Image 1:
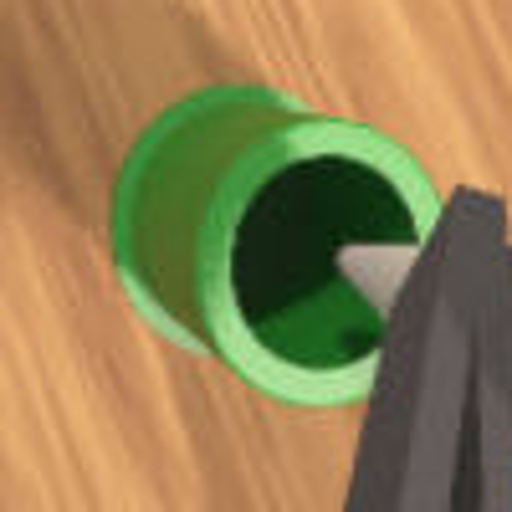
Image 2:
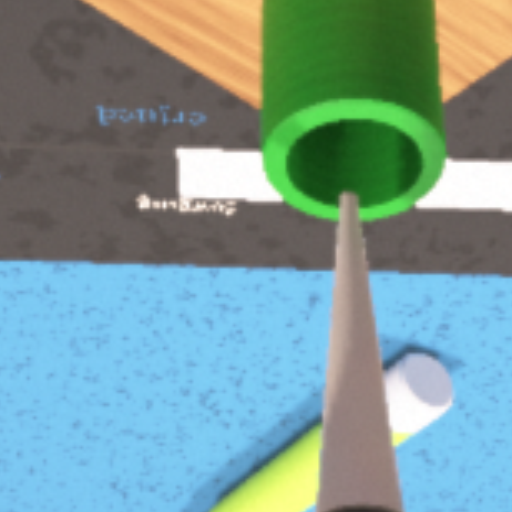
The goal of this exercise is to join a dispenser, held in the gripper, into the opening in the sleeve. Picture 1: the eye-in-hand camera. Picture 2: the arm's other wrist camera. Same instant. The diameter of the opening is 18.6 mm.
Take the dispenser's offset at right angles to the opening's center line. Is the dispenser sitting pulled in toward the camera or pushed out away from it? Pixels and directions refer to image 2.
Pushed out away from the camera, 0.9 mm.
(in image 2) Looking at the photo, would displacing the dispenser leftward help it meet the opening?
No
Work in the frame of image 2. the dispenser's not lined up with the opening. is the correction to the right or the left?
to the right
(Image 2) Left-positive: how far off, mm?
0.9 mm
